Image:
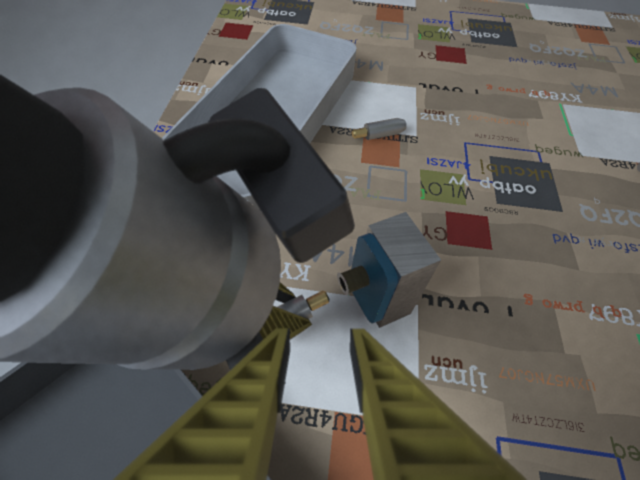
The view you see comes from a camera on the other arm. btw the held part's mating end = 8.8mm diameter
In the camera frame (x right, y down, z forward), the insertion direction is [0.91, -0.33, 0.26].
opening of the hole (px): (342, 283)
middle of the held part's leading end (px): (327, 295)
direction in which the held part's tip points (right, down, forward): [0.89, -0.42, 0.16]
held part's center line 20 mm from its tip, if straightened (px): (297, 307)
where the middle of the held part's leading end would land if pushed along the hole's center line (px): (341, 290)
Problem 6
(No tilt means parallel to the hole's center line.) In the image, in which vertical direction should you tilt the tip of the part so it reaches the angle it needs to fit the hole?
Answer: Down
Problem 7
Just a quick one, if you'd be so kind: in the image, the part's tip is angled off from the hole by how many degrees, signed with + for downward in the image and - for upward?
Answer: -4°
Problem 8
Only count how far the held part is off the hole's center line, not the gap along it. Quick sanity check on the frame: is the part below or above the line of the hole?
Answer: Below
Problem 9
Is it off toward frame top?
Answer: No
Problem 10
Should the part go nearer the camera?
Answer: Yes
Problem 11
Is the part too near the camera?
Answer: No
